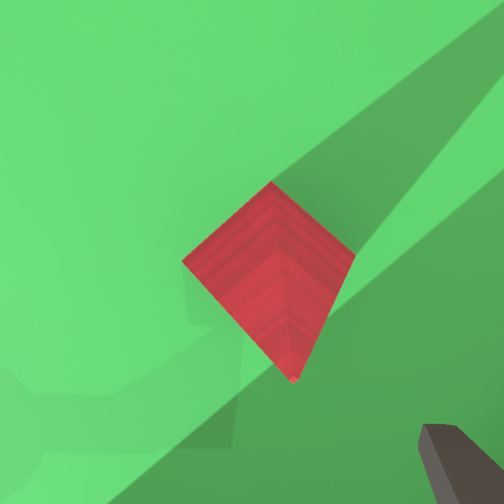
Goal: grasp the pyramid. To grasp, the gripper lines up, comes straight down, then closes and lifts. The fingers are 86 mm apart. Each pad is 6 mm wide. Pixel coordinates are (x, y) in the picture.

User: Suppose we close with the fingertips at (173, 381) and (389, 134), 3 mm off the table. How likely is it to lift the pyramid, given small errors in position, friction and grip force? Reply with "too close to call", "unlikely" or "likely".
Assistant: likely
